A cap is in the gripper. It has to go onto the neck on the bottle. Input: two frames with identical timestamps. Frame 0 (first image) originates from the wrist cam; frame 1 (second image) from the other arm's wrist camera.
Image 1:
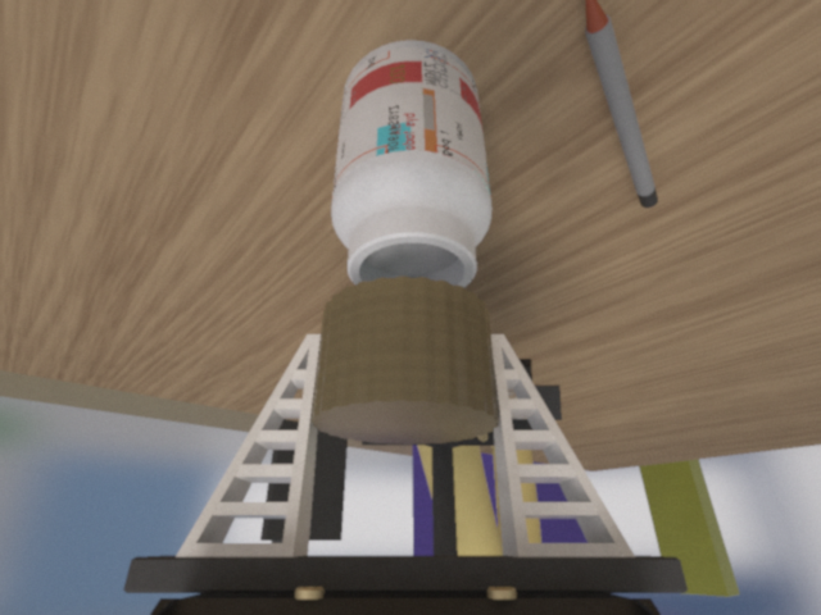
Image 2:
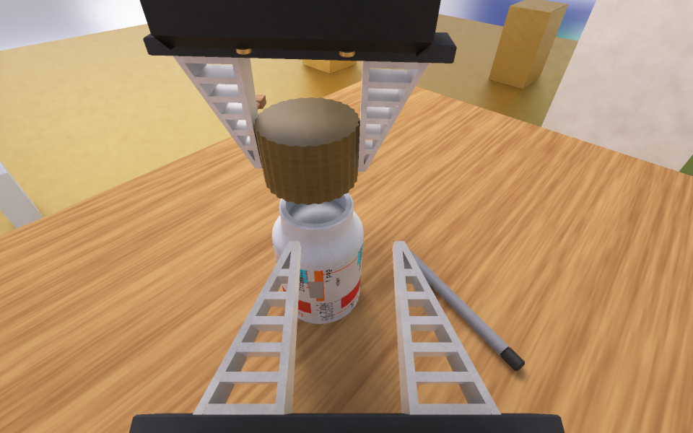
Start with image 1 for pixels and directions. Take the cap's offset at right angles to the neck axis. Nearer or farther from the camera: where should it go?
farther
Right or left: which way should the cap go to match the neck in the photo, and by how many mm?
Right, 2 mm
